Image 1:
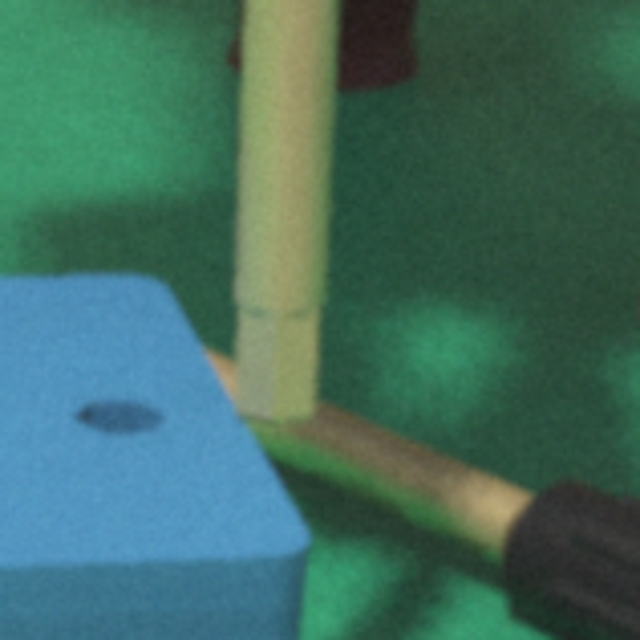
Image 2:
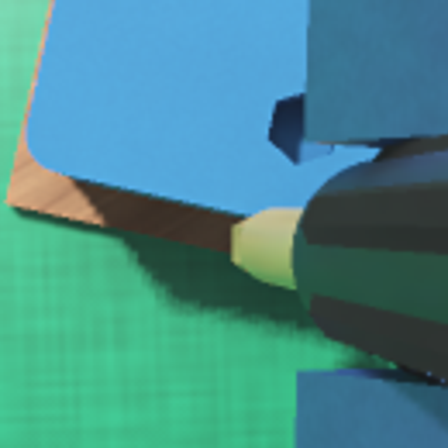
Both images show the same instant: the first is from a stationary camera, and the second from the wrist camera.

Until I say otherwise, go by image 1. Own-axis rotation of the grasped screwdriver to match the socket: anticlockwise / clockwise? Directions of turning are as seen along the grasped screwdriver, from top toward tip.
Clockwise
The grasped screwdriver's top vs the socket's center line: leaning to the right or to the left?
Left
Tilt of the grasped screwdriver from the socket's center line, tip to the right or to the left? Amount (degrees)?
Right, 2.6°
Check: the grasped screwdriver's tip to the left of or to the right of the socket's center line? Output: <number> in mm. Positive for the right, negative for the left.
+13.5
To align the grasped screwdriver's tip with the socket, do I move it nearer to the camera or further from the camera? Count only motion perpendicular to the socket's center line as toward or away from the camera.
Nearer
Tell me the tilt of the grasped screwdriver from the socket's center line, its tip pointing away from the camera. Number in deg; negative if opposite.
-6.7
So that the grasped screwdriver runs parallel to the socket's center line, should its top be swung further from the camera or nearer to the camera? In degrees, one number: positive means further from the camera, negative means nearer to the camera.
-6.7
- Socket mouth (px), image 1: (121, 417)
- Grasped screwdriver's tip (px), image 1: (275, 413)
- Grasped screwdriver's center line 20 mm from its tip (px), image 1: (284, 183)
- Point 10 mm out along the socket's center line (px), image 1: (127, 308)
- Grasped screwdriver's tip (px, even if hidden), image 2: (262, 245)
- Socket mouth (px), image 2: (304, 127)
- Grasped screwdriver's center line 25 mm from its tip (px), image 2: (298, 248)
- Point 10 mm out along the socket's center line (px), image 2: (307, 121)
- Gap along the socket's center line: 0.5 mm
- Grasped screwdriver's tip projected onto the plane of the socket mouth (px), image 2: (262, 245)
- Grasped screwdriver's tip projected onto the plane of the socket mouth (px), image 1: (275, 419)
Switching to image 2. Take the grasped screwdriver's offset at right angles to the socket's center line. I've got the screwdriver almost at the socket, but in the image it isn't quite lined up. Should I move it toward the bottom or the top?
top
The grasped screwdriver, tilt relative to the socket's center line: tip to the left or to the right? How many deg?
Left, 7.2°
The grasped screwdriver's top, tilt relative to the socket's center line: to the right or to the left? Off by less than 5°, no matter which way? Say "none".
Right
